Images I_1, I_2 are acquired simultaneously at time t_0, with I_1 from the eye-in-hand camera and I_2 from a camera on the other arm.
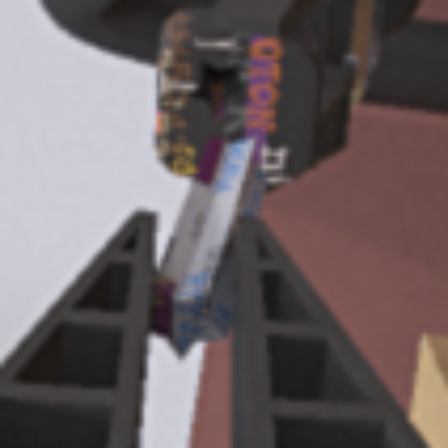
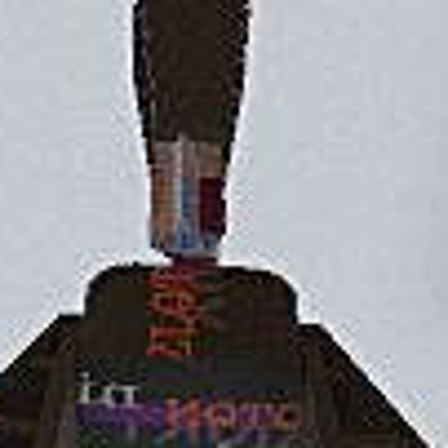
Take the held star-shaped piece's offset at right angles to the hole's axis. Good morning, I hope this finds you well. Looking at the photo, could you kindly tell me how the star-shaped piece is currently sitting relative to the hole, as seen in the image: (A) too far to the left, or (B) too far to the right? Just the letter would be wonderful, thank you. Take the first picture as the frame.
B
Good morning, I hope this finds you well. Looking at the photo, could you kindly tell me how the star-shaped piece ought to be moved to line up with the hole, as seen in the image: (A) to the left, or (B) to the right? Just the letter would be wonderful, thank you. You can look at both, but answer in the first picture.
A
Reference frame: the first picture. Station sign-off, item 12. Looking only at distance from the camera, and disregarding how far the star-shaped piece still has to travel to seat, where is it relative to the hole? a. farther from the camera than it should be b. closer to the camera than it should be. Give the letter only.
a
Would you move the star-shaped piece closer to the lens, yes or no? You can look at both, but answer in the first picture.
Yes
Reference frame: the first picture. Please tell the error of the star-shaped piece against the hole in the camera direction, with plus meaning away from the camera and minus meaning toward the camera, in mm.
+6.2 mm
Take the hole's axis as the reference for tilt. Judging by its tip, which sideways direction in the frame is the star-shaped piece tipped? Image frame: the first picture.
Right
